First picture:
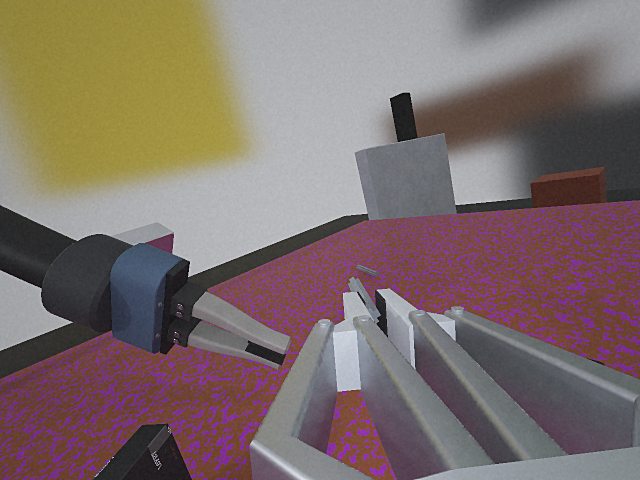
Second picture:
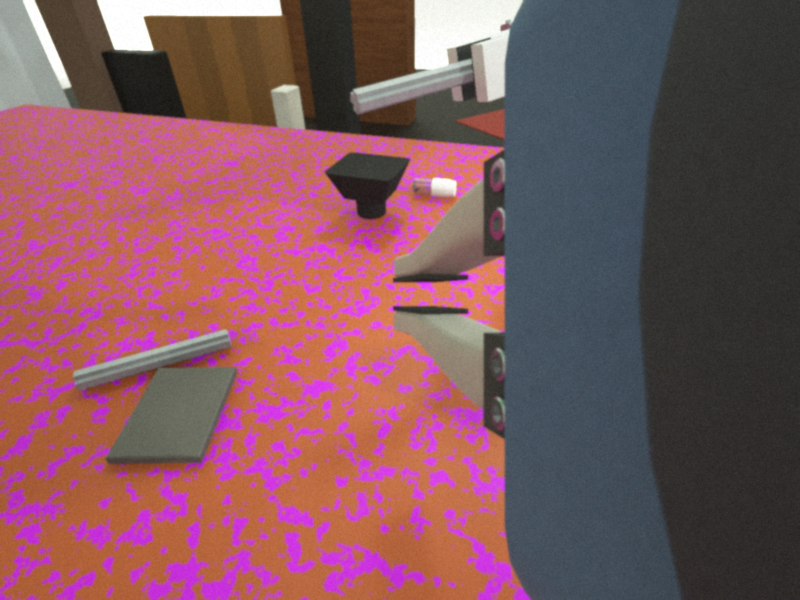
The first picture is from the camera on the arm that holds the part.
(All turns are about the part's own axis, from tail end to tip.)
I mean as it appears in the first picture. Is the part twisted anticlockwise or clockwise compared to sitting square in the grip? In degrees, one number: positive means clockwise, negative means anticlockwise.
-27

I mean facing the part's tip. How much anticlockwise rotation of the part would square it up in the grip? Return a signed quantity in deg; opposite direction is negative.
27

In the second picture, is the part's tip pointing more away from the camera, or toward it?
Toward

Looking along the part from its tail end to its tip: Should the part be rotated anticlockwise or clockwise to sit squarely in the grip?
Clockwise

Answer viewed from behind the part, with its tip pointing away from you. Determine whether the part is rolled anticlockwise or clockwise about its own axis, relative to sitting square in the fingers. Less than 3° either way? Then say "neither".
Anticlockwise
